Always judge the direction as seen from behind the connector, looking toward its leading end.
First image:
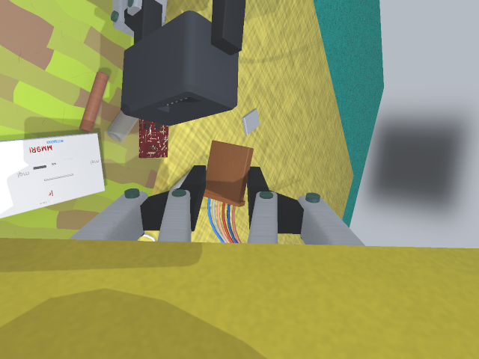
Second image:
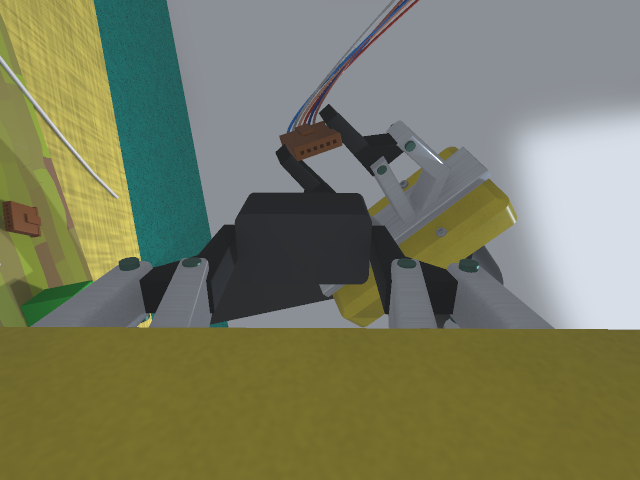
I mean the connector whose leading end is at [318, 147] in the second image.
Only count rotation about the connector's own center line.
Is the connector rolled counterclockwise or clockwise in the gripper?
counterclockwise
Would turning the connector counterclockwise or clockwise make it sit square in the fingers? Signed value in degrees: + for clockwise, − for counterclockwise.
26
